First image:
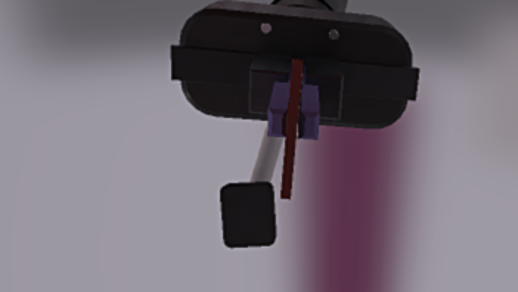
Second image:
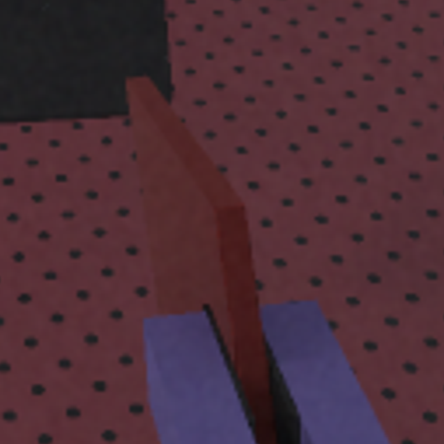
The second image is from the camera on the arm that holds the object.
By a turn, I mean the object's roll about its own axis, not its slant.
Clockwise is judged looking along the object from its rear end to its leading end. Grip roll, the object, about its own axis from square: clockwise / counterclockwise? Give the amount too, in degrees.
Counterclockwise, 2°

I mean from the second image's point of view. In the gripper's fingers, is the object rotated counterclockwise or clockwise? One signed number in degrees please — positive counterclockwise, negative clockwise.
2

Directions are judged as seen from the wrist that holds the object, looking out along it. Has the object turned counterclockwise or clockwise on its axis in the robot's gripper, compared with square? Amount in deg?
Counterclockwise, 2°
